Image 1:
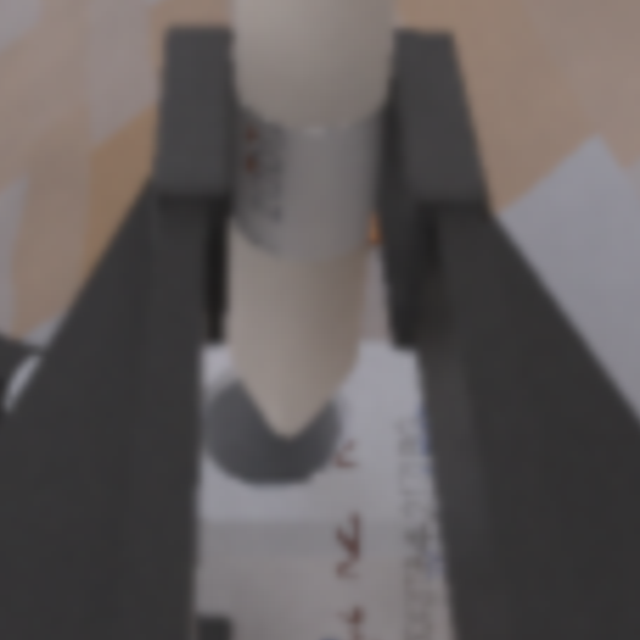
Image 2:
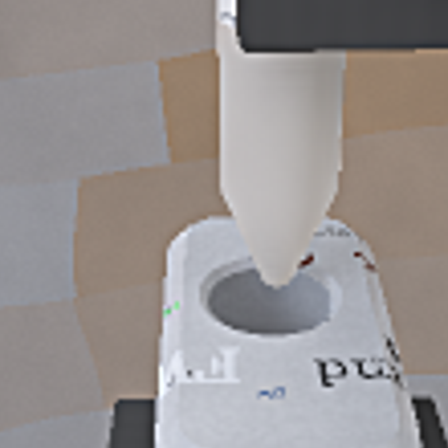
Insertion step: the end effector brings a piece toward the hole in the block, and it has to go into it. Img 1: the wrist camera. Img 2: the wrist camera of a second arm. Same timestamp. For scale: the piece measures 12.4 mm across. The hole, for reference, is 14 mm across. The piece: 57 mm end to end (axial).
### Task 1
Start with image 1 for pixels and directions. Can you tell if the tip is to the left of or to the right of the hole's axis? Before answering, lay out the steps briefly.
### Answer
Tip at [287, 422], hole at [271, 420]
Gap along the axis ≈ 0.7 mm
Pushed straight in, it lands at [287, 426]
Its miss has a component of 16.4 px to the right
Scale that way ≈ 10.1 px/mm
Offset = 16.4 / 10.1 = 1.6 mm
Final answer: Right

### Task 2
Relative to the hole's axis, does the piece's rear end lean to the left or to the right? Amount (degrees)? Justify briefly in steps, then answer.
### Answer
Tip at [287, 422]
50 mm back along its center line: [315, 8]
If it were straight, that would be at [261, 10]
The difference has a component of 54.6 px to the right
At about 12.83 px/mm, that's 54.6 / 12.83 = 4.3 mm
Its rear end leans asin(4.3 / 50) = 5° that way, so its tip points to the left
Final answer: 5° right

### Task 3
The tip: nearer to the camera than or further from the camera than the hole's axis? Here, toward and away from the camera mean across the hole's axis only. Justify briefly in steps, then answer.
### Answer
Image 1: tip at [287, 422], hole at [271, 420]
Image 2: tip at [276, 279], hole at [270, 293]
Let g be the gap along the axis, d the offset away from image 1's camera, and s the offset to the right in image 1
s ≈ 1.6 mm
In image 1 it looks -0.3 mm out along the axis: 0.61 g + 0.79 d - 0.01 s = -0.3
In image 2 it looks 1.5 mm out along the axis: 0.83 g - 0.08 d + 0.55 s = 1.5
Solving: g = 0.7 mm, d = -0.9 mm
Final answer: Nearer
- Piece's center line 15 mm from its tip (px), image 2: [279, 151]
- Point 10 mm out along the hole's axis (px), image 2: [273, 213]
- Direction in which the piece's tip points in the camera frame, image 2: [0.00, 0.85, 0.52]
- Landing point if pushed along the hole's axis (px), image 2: [276, 285]

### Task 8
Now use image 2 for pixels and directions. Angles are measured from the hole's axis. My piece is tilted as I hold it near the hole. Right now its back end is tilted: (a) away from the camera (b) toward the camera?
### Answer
a

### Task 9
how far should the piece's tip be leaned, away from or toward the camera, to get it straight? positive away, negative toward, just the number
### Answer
+5°
